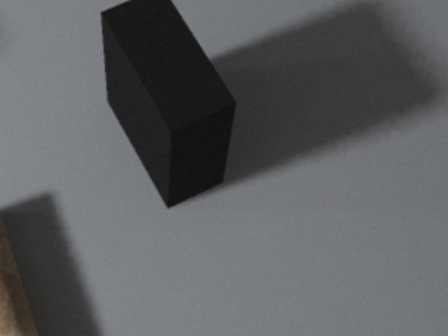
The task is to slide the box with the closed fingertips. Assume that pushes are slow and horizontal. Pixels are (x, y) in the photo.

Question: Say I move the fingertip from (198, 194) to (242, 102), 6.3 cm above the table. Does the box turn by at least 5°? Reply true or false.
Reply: true
